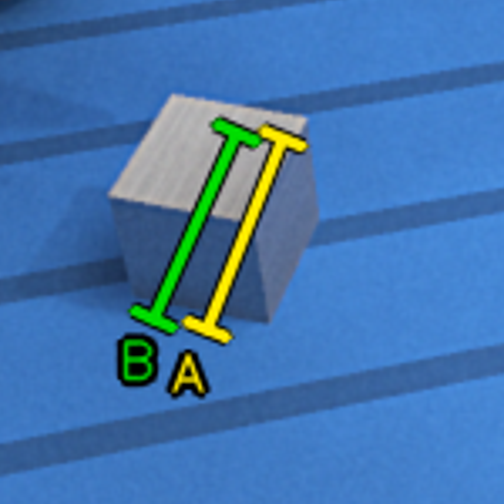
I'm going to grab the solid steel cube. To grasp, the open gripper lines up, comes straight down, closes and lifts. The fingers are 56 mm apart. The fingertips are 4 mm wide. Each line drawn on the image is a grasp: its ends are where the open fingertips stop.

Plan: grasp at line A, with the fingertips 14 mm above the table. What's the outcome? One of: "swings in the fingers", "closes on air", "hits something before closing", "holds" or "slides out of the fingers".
holds
